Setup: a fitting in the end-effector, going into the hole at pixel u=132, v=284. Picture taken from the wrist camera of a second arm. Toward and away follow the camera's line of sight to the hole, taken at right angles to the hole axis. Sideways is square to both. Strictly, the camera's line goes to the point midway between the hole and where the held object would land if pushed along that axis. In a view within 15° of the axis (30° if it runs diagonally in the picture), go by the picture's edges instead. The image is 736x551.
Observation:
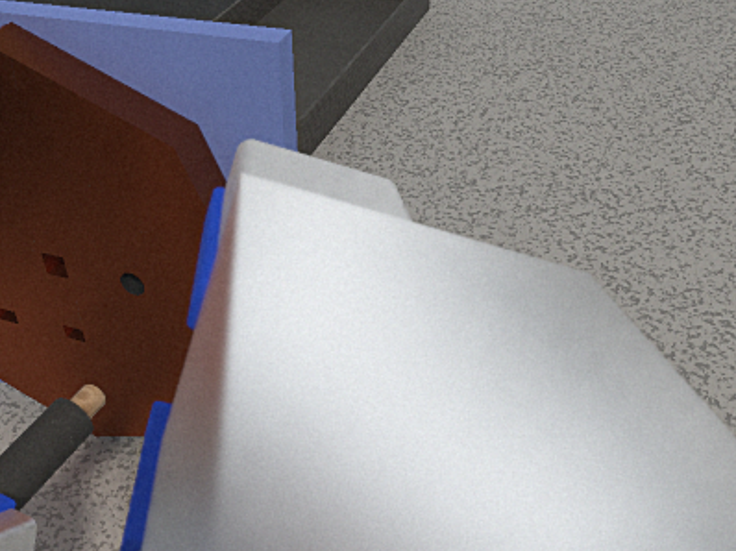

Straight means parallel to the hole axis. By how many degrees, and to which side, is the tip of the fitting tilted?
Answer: 4° to the right

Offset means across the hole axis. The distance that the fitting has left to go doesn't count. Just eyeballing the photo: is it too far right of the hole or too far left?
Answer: It's too far right.

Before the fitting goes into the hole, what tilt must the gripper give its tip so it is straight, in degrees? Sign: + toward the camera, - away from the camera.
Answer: -3°

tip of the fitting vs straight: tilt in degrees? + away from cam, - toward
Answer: -3°

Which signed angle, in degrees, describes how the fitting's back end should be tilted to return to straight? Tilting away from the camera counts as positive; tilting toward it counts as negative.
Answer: -3°
